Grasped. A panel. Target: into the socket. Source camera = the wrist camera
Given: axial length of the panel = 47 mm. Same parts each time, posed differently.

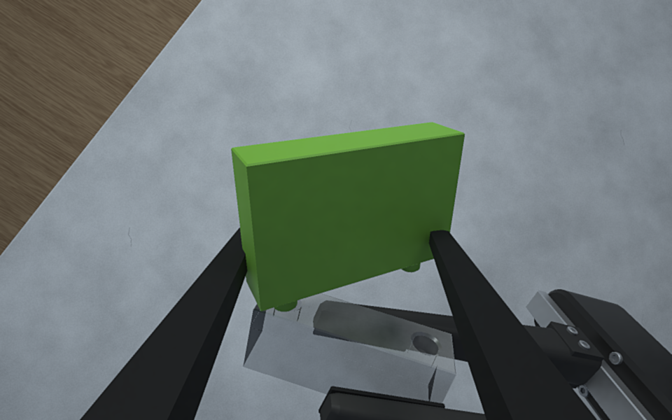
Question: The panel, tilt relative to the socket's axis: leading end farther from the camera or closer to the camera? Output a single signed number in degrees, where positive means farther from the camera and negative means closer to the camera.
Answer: 3.7
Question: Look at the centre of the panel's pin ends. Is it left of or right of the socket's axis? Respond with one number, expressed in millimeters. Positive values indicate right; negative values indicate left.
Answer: -4.9
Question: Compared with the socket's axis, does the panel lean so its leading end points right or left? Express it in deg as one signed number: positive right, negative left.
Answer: 12.1
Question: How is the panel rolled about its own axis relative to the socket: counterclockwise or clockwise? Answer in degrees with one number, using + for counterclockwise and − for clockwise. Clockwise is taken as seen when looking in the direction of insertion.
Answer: 37.6
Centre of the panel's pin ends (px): [351, 284]
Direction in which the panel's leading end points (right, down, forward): [-0.01, 0.90, 0.44]

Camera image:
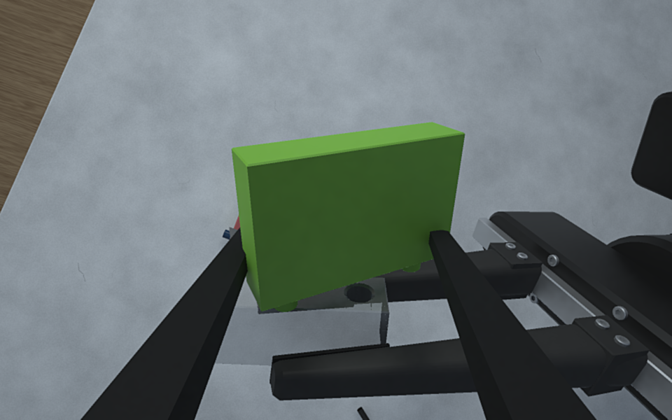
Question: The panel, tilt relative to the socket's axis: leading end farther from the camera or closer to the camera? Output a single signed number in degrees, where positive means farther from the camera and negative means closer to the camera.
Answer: -0.7
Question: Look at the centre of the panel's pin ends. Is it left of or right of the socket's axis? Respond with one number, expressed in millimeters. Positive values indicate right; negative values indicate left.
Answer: 19.6
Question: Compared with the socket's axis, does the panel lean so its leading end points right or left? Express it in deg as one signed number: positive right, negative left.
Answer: 1.1
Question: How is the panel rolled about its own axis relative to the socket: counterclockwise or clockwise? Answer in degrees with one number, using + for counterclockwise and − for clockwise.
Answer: 28.1
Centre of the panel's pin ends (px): [351, 284]
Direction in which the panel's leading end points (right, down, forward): [-0.01, 0.90, 0.44]

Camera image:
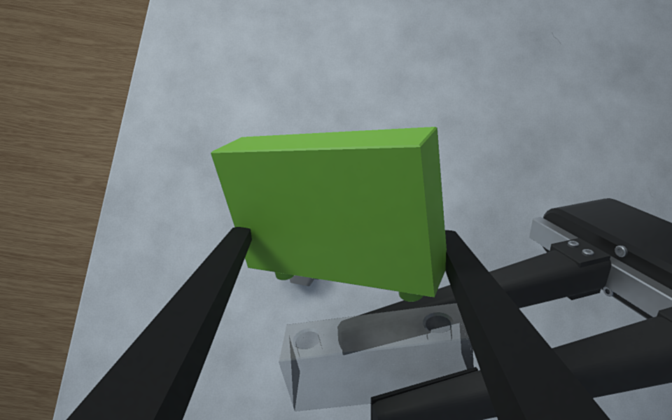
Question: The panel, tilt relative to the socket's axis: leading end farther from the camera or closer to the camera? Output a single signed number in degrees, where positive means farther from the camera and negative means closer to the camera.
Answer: 0.0
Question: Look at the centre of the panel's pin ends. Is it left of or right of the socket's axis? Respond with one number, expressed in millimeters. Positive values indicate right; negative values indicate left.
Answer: -5.9
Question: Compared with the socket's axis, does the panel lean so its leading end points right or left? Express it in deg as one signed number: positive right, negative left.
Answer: 0.0
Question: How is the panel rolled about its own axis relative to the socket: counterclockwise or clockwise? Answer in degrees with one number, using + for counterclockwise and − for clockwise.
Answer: -25.9
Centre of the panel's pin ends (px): [343, 284]
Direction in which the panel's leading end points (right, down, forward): [0.18, 0.89, 0.41]

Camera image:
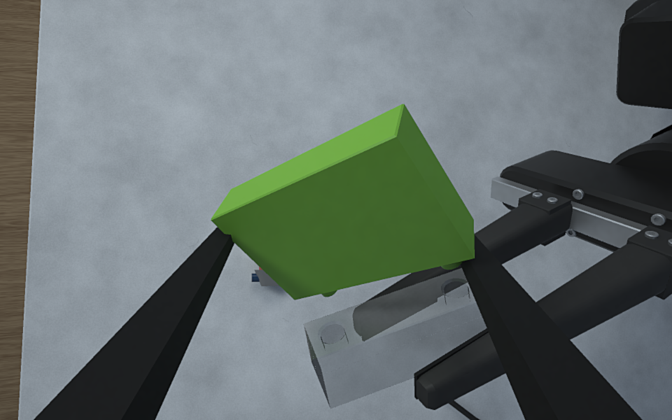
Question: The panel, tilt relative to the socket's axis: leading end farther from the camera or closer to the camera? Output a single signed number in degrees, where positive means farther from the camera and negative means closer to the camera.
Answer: 3.4
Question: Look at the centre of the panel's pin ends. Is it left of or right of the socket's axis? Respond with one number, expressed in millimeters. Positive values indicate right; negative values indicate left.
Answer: -0.1
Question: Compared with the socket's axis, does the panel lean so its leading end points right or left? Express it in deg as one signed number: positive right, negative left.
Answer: 20.5
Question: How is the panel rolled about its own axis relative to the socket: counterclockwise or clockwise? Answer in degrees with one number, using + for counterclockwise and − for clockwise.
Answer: -31.1
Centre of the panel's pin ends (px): [386, 276]
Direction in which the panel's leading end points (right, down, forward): [0.57, 0.69, 0.46]

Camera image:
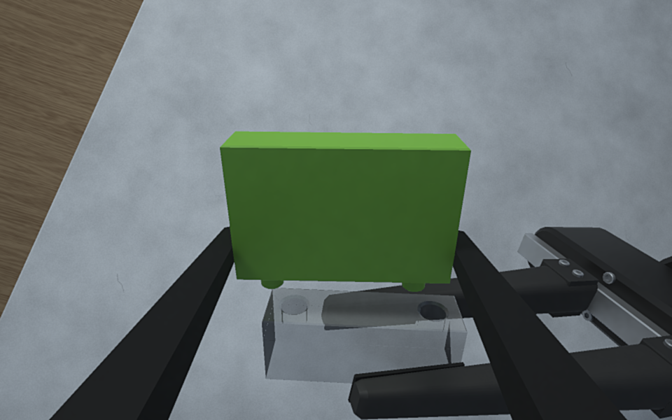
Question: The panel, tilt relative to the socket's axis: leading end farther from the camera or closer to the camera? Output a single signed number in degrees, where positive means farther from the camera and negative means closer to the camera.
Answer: 0.7
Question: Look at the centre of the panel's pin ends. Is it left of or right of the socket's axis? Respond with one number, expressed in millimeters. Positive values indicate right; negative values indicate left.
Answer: -6.9
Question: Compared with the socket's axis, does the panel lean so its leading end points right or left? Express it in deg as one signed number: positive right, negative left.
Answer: 1.0
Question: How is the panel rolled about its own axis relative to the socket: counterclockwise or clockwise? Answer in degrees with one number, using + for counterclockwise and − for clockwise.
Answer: 1.1
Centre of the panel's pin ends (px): [342, 284]
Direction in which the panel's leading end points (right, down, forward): [-0.01, 0.90, 0.44]

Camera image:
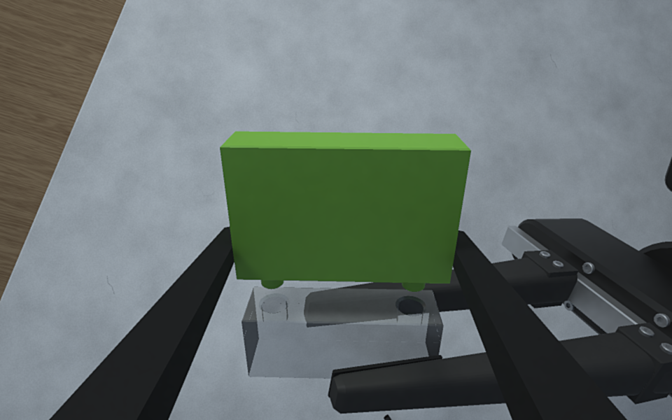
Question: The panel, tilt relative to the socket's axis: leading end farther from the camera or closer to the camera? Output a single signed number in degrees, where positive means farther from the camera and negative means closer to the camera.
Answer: 0.0
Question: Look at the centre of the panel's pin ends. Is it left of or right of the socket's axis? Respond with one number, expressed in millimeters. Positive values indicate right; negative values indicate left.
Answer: 0.0
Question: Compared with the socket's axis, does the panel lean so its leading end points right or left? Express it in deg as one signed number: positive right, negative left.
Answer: 0.0
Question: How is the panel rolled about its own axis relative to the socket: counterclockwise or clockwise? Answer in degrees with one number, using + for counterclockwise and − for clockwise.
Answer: 0.0
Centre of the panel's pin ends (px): [342, 284]
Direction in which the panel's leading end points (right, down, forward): [-0.01, 0.90, 0.44]

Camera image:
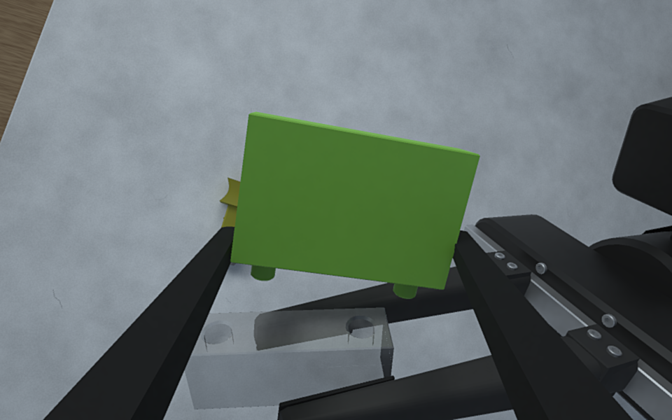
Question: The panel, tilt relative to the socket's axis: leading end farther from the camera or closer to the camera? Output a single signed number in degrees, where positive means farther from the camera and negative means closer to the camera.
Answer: -13.1
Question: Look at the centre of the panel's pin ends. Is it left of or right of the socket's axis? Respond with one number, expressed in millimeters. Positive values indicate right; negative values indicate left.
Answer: 14.0
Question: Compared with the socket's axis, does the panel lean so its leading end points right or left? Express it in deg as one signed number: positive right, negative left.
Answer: -10.8
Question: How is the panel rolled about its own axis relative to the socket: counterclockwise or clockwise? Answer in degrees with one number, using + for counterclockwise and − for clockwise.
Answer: 1.0
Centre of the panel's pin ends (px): [334, 285]
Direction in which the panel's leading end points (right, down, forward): [-0.18, 0.95, 0.24]

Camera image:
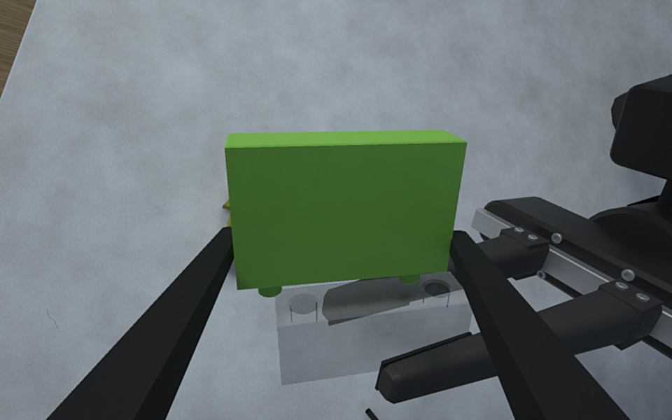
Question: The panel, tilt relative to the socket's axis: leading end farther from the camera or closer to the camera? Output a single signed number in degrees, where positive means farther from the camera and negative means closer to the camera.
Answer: -2.0
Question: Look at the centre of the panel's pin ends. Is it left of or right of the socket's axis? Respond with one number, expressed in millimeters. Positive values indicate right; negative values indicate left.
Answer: -9.9
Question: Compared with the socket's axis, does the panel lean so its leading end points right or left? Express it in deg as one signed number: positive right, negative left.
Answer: -0.7
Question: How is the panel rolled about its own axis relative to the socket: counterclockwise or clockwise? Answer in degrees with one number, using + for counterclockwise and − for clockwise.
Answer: -0.2
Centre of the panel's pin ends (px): [341, 285]
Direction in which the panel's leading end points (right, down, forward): [-0.02, 0.92, 0.40]
